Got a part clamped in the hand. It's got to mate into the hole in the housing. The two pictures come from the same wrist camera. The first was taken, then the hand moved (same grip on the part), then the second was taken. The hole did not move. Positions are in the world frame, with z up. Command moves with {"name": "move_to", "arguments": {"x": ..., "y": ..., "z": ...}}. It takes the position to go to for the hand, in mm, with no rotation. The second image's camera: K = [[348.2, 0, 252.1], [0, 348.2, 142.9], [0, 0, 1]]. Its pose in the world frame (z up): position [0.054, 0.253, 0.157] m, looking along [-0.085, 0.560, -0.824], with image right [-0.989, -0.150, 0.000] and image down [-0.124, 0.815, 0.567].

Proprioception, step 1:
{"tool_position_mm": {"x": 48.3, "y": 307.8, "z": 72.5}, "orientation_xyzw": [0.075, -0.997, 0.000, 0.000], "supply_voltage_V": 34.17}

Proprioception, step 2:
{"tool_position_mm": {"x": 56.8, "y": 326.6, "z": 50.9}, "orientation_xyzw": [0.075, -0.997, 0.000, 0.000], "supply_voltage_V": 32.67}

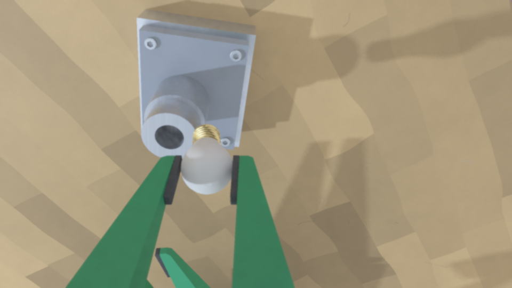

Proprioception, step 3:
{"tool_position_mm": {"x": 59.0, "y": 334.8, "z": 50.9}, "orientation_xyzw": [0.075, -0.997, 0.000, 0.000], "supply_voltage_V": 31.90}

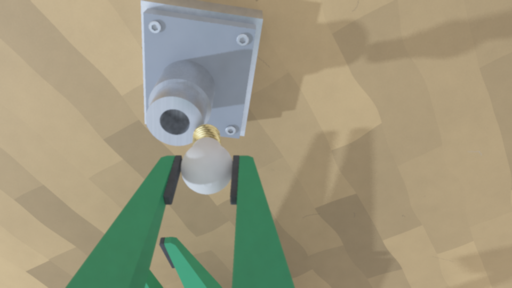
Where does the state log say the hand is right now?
{"x": 59.0, "y": 334.8, "z": 50.9}

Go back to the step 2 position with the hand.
{"name": "move_to", "arguments": {"x": 56.8, "y": 326.6, "z": 50.9}}

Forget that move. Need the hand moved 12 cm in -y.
{"name": "move_to", "arguments": {"x": 59.0, "y": 214.8, "z": 50.9}}
